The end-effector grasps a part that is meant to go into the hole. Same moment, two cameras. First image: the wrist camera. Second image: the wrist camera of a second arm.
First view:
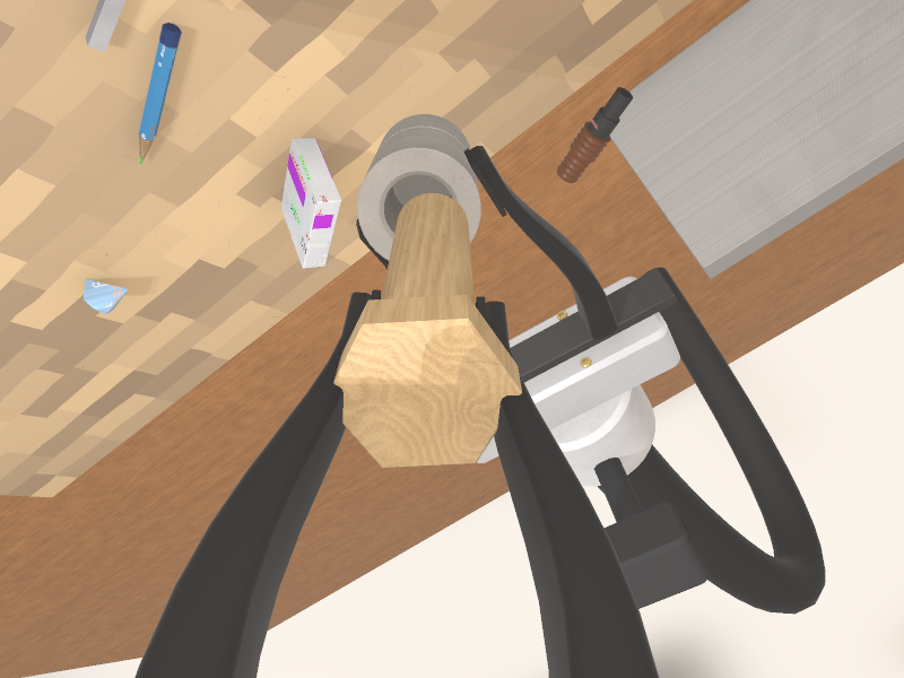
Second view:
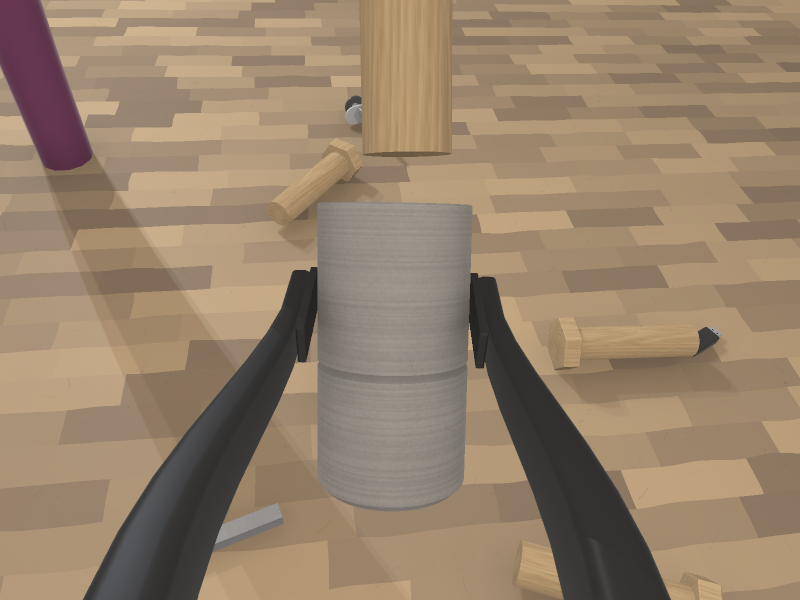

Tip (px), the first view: (432, 228)
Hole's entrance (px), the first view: (419, 211)
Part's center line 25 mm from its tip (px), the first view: (430, 260)
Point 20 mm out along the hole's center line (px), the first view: (416, 230)
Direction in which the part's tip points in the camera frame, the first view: [0.00, -0.48, 0.88]
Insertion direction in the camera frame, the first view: [-0.01, -0.44, 0.90]
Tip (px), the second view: (407, 154)
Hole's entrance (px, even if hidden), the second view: (395, 204)
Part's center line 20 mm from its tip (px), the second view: (406, 67)
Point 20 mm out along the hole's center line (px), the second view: (396, 121)
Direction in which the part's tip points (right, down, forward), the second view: [0.01, 0.98, 0.17]
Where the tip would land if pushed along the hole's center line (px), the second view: (406, 204)
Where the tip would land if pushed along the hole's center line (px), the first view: (433, 217)
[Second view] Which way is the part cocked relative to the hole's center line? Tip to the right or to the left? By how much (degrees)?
2° right
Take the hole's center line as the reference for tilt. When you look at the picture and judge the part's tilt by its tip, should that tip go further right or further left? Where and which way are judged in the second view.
The tip should go further left.
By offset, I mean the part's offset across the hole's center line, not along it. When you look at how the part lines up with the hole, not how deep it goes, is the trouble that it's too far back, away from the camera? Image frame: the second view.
No
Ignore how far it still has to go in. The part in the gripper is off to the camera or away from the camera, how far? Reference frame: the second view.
To the camera, 3.9 mm.
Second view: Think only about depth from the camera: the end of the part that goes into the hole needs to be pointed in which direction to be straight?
Toward the camera
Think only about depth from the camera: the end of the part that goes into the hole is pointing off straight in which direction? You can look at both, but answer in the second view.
Away from the camera
